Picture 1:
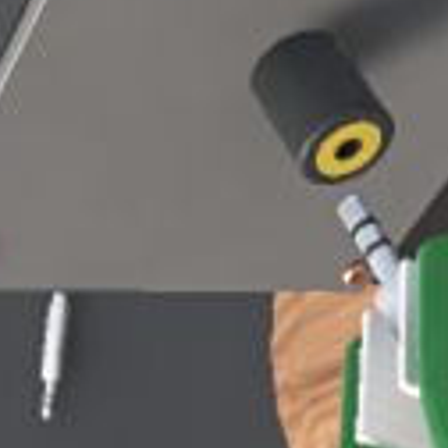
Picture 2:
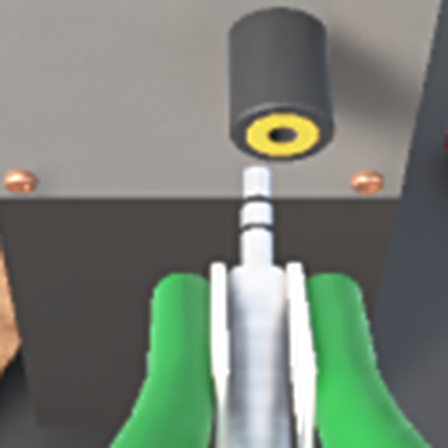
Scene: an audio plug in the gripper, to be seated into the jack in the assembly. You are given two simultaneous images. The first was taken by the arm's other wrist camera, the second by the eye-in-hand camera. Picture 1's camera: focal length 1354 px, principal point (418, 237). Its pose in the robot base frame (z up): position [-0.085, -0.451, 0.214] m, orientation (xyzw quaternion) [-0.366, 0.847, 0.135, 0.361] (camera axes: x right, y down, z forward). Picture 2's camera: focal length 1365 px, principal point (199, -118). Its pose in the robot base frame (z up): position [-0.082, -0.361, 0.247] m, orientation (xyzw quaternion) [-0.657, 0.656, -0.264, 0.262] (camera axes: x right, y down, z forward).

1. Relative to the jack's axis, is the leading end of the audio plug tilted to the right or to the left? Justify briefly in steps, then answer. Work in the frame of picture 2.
Leading end at (257, 170)
30 mm back along its center line: (258, 420)
If it were straight, that would be at (266, 418)
The difference has a component of 8.2 px to the left
At about 9.55 px/mm, that's 8.2 / 9.55 = 0.9 mm
Its tail end leans asin(0.9 / 30) = 2° that way, so its leading end points to the right
Answer: right
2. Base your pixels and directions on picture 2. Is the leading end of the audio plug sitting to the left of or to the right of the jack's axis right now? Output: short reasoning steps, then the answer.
Leading end at (257, 170), jack at (282, 135)
Gap along the axis ≈ 6.0 mm
Pushed straight in, it lands at (256, 128)
Its miss has a component of 25.8 px to the left
Scale that way ≈ 8.13 px/mm
Offset = 25.8 / 8.13 = 3.2 mm
Answer: left
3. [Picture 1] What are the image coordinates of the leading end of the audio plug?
(348, 201)
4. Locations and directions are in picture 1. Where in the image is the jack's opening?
(348, 149)
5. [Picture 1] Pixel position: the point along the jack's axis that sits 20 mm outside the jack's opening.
(425, 267)
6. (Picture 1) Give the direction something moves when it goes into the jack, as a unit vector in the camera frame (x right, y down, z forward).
[-0.47, -0.72, 0.51]
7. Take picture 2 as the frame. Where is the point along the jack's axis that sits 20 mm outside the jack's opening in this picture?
(289, 284)
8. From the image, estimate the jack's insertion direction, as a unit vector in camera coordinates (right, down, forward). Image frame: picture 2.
[0.00, -0.72, 0.69]
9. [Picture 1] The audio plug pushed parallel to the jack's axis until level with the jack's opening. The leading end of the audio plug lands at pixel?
(326, 167)
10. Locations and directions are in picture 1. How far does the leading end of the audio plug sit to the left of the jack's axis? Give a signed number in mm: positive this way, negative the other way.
3.5
